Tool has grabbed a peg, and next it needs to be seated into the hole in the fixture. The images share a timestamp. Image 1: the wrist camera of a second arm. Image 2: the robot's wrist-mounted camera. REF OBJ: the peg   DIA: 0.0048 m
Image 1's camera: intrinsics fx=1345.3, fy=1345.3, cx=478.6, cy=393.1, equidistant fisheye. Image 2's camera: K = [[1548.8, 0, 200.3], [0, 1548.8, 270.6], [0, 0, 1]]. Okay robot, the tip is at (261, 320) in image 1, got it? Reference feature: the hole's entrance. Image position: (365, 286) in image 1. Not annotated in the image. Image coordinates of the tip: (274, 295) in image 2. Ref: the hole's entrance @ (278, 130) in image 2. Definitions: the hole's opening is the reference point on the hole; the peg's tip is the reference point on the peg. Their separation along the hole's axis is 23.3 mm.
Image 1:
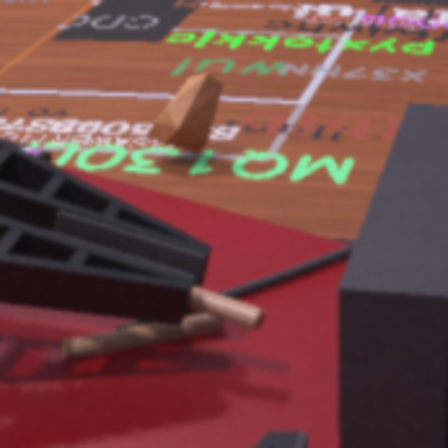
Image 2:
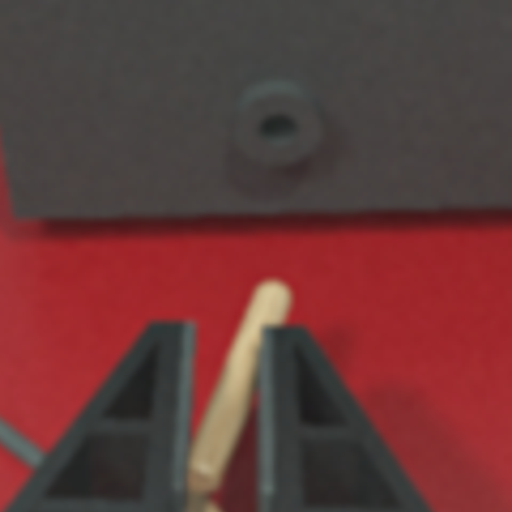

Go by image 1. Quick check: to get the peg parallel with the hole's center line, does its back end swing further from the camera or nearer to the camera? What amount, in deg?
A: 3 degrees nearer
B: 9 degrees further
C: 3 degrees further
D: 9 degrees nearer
D
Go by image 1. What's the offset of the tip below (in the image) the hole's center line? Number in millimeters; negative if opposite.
+9.0
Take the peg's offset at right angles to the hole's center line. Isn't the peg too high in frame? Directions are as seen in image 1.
No
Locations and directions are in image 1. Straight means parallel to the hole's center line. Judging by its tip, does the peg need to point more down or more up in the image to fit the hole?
up
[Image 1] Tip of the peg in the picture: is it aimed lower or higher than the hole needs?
lower
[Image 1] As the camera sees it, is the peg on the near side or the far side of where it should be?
the far side
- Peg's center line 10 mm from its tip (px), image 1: (221, 307)
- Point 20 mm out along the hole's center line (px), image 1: (273, 279)
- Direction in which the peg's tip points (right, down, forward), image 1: [0.93, 0.31, -0.18]
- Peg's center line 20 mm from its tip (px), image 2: (238, 384)
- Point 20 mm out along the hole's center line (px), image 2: (281, 219)
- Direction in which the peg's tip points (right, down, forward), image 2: [0.27, -0.55, 0.79]
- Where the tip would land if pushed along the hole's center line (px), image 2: (272, 189)
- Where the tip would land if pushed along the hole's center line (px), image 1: (366, 328)
